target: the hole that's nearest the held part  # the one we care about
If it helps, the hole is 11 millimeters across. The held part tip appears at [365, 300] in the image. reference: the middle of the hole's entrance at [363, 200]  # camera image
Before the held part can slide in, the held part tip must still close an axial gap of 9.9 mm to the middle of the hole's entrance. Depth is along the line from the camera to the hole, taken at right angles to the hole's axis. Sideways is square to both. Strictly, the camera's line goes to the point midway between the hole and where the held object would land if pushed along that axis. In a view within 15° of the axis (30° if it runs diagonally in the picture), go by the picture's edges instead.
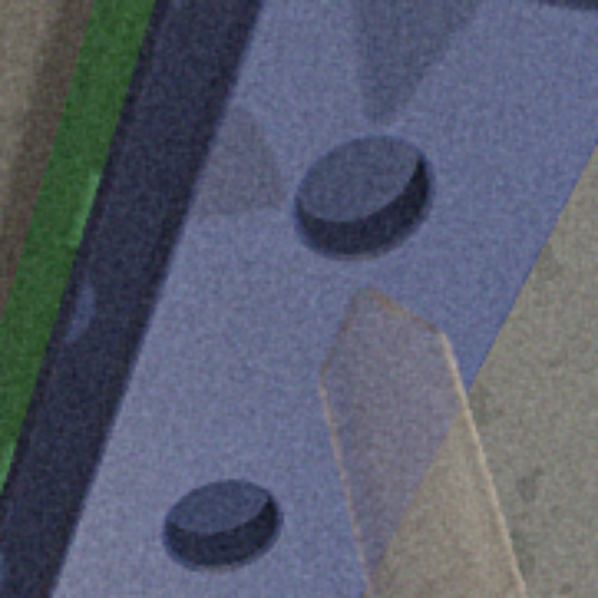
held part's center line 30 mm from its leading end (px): [433, 548]
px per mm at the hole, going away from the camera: 10.1
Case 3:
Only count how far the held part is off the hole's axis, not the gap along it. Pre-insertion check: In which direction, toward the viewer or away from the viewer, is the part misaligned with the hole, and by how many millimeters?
Away from the viewer, 2 mm
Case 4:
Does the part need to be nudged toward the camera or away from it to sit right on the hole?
Toward it
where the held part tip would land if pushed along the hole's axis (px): [345, 229]
